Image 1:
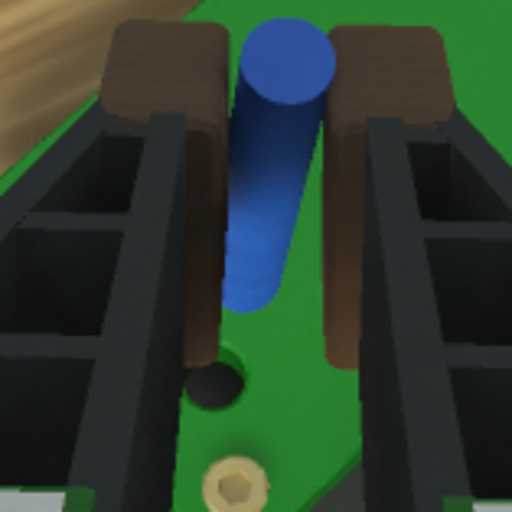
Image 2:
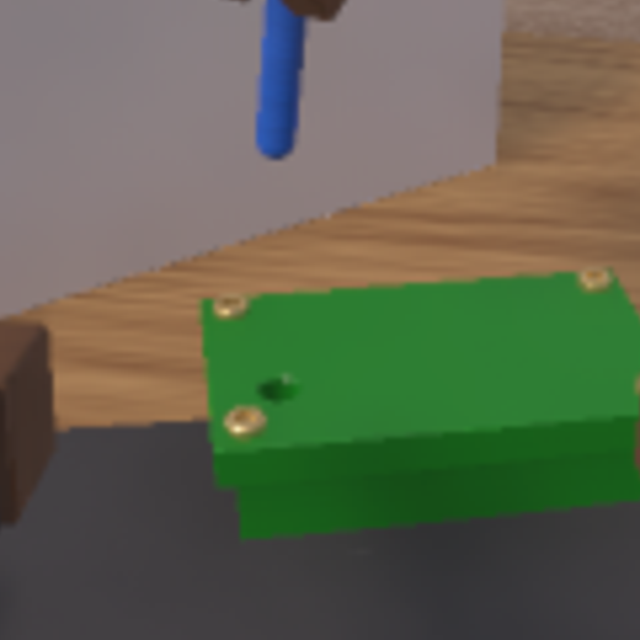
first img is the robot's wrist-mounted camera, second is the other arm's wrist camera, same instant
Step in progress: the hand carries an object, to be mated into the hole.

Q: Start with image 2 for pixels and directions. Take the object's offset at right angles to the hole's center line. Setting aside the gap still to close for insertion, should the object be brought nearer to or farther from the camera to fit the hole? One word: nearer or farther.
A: farther
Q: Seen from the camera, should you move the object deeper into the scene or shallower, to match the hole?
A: Deeper
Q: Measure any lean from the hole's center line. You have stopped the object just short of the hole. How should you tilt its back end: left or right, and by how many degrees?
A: Left, 6°
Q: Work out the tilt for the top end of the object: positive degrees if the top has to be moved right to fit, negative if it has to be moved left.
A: -6°
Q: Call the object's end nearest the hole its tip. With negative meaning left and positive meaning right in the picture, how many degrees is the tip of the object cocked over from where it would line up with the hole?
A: -6°
